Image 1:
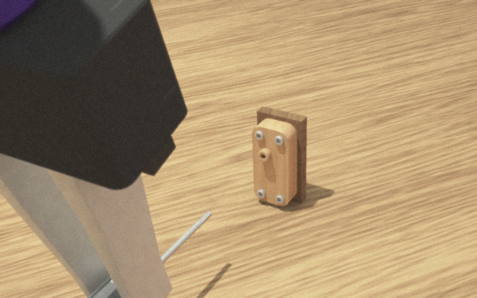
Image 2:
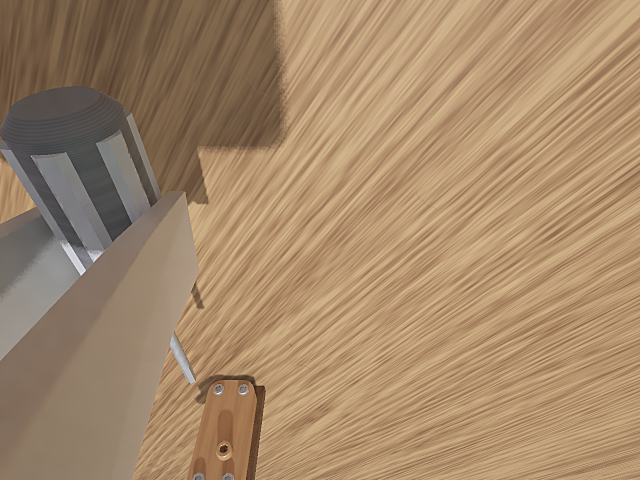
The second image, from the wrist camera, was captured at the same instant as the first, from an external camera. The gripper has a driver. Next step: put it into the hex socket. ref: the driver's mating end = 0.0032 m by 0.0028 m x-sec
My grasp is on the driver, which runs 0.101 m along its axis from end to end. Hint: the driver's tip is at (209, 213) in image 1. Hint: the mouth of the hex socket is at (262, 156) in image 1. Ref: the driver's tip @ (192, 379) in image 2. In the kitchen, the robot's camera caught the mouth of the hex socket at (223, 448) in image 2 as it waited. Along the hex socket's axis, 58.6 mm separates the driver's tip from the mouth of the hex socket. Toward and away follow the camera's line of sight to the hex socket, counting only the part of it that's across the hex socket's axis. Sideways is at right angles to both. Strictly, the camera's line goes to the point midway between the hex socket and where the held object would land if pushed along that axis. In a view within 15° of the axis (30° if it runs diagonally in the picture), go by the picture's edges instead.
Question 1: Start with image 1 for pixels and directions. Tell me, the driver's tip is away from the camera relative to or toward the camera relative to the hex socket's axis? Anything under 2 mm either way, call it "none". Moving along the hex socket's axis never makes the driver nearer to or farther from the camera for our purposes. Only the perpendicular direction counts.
none

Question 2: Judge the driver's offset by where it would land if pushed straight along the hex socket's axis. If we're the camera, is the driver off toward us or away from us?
away from us

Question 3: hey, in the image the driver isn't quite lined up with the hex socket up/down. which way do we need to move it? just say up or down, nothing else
up

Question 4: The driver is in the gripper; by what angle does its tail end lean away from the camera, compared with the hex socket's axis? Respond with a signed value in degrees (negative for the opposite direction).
0

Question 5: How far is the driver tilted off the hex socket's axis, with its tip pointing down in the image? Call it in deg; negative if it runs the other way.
0

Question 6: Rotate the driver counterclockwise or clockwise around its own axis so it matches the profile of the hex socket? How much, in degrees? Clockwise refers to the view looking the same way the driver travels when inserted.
Hard to tell from this view: probably between 27 degrees clockwise and 8 degrees counterclockwise. A closer look or another angle would help.
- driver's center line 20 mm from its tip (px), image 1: (188, 234)
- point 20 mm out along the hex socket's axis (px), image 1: (245, 173)
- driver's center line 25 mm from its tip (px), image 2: (172, 340)
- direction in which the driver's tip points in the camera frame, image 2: [0.02, 0.74, 0.67]
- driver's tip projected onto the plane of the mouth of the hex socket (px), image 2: (223, 443)
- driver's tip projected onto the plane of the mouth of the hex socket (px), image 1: (263, 160)
